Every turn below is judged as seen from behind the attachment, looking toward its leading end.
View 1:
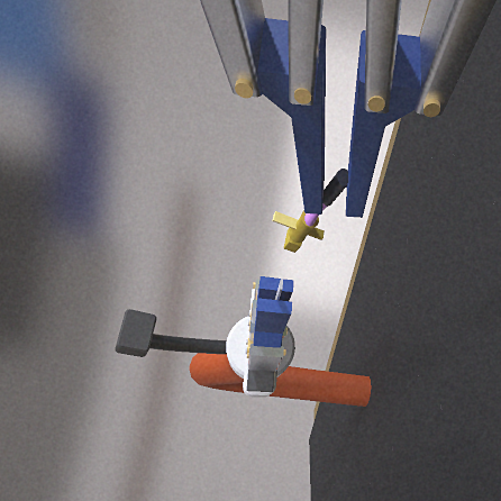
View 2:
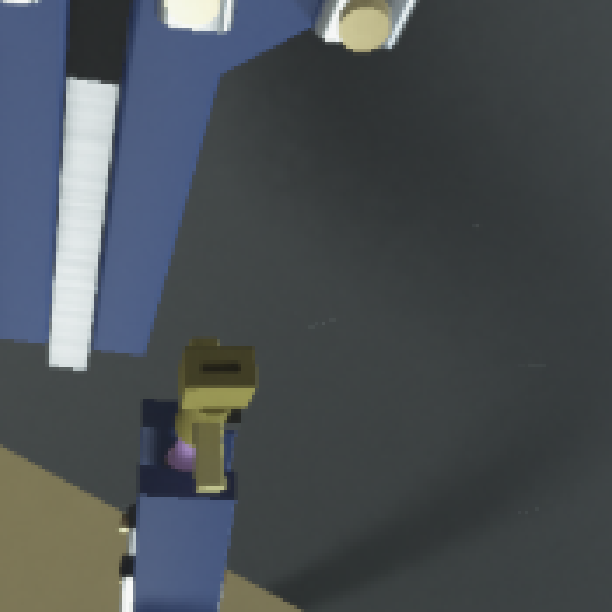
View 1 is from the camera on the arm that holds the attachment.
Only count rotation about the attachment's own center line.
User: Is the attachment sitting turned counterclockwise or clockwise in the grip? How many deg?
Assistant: 7° clockwise
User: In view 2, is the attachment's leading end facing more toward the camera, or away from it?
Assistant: toward
